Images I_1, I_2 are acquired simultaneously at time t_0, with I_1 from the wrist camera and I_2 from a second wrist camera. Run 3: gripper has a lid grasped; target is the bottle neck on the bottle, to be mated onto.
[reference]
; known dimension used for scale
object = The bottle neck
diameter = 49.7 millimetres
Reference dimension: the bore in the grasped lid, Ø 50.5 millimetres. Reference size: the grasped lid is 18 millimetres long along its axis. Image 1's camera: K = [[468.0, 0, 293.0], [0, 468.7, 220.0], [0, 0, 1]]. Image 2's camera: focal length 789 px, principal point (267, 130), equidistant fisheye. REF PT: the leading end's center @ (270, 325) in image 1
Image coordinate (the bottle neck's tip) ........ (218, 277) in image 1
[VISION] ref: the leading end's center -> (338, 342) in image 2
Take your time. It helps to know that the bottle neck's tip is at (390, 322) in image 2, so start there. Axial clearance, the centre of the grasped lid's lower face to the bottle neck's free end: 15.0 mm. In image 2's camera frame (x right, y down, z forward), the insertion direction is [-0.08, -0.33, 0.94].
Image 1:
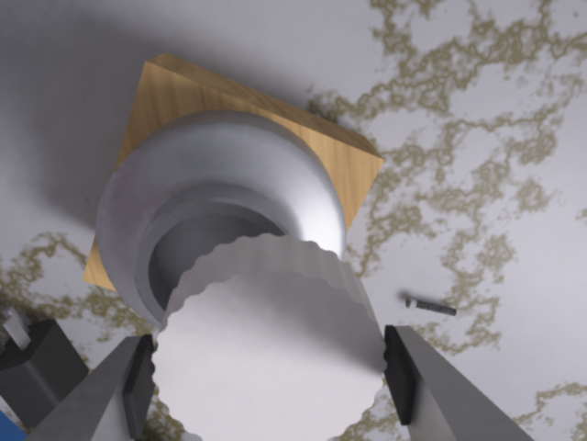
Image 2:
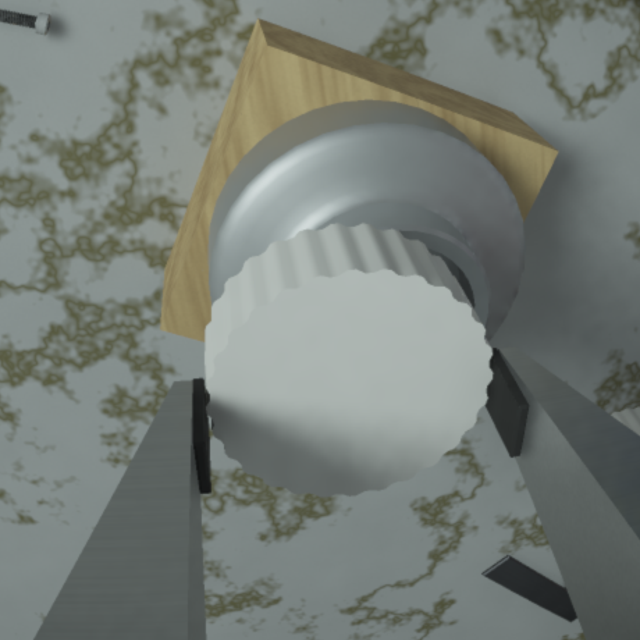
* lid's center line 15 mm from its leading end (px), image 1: (270, 362)
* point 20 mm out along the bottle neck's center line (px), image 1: (212, 317)
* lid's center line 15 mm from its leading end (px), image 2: (350, 385)
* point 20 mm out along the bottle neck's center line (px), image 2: (411, 373)
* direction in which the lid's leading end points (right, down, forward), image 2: [-0.08, -0.33, 0.94]
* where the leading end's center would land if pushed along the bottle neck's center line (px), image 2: (327, 304)
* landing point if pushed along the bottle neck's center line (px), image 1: (269, 294)

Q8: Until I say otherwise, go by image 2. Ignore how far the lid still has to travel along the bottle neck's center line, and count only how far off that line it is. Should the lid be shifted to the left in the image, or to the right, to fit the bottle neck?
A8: It should be shifted to the right.

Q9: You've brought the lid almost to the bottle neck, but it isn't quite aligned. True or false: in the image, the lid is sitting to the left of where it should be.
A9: True

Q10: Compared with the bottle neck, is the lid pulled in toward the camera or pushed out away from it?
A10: Pulled in

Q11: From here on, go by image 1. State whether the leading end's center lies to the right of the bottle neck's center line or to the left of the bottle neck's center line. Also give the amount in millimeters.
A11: right, 15.3 mm
